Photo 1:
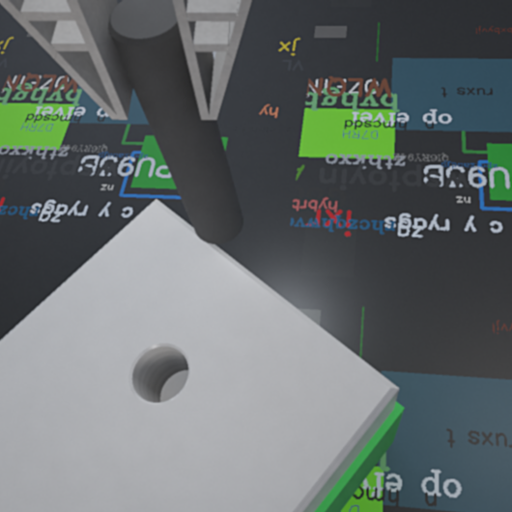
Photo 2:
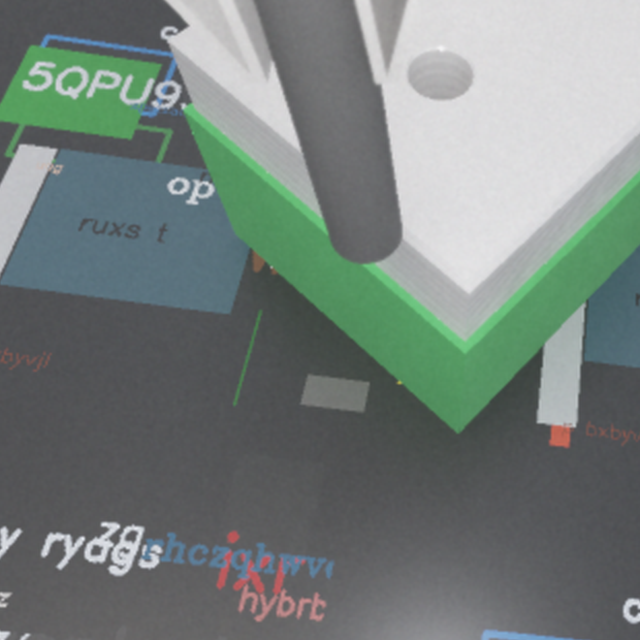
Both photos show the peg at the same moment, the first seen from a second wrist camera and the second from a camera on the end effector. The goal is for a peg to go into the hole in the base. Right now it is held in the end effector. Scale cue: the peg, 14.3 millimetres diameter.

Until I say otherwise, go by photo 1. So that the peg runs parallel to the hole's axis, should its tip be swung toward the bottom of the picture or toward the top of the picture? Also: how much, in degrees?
Up, 1.5°
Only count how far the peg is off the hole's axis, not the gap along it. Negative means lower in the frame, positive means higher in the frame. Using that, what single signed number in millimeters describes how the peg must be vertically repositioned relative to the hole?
-43 mm
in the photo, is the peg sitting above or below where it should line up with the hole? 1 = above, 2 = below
1
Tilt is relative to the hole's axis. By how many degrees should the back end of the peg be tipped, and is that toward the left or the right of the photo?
2.2°, toward the left.
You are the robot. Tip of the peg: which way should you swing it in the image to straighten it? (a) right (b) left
a
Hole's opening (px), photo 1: (159, 373)
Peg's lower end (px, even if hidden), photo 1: (219, 224)
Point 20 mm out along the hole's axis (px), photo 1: (130, 348)
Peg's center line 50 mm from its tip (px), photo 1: (174, 96)
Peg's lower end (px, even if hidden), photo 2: (366, 234)
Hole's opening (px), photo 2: (440, 72)
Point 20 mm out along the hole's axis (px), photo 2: (441, 4)
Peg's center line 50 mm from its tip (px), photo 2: (326, 60)
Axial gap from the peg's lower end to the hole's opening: 0 mm
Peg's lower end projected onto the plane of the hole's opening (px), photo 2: (367, 235)
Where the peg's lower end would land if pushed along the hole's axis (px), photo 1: (219, 225)
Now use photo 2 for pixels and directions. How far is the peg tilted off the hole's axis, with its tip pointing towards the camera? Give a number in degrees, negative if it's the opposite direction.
-1.2
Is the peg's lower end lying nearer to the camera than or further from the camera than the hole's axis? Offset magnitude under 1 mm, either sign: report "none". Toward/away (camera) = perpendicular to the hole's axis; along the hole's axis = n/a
Nearer
